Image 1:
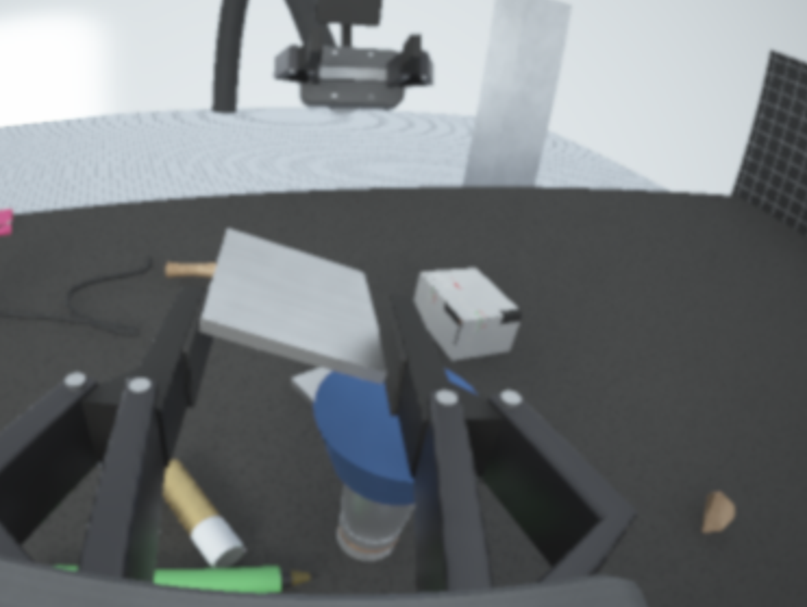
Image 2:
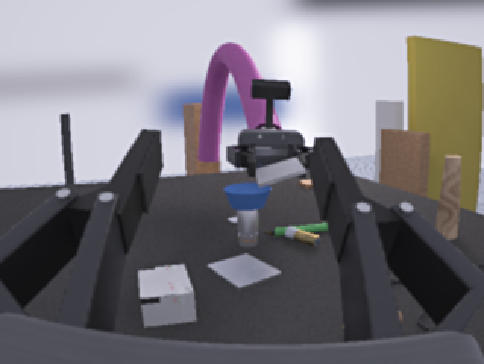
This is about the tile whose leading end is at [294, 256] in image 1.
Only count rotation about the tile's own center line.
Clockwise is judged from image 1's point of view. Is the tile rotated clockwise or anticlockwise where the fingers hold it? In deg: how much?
Clockwise, 18°
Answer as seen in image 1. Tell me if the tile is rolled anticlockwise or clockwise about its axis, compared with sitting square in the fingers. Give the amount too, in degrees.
Clockwise, 18°
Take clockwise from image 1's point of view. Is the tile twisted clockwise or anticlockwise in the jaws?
Clockwise
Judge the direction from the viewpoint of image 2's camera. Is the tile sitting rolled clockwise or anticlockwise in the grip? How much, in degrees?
Anticlockwise, 18°
